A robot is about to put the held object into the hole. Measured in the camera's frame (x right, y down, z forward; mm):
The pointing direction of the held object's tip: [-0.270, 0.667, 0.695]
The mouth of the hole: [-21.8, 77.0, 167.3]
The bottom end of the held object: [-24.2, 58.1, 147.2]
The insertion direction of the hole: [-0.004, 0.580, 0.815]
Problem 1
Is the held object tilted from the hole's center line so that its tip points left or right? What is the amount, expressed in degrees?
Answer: Left, 15°

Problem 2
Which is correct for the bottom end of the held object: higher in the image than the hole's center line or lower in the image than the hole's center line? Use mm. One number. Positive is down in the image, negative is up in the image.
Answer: -3.8

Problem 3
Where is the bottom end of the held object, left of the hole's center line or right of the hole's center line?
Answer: Left

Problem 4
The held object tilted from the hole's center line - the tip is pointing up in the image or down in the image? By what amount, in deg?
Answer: Down, 8°
